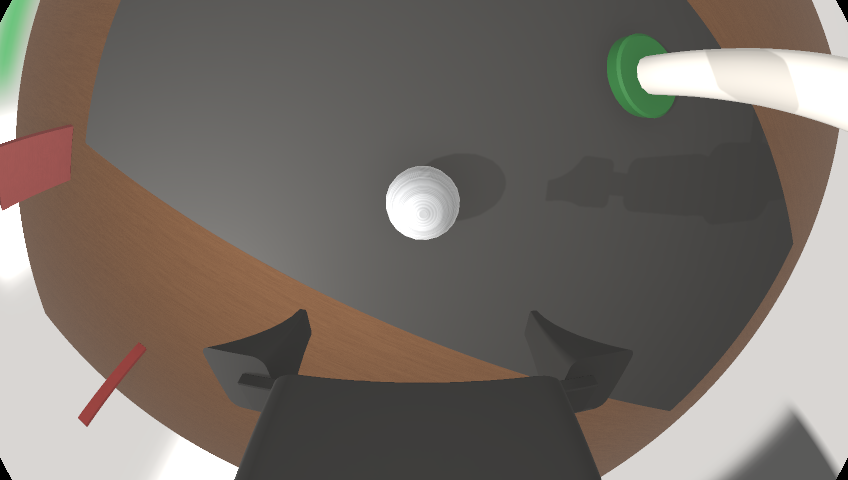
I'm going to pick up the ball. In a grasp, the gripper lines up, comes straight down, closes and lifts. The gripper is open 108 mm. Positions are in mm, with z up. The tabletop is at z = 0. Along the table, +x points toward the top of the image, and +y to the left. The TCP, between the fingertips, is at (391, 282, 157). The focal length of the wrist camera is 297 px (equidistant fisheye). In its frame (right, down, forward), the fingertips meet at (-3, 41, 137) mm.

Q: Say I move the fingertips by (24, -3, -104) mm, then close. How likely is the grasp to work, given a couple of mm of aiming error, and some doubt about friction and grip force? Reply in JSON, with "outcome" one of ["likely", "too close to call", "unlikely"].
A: {"outcome": "unlikely"}

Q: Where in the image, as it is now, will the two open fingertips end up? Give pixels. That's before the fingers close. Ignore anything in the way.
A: (351, 210) and (492, 212)
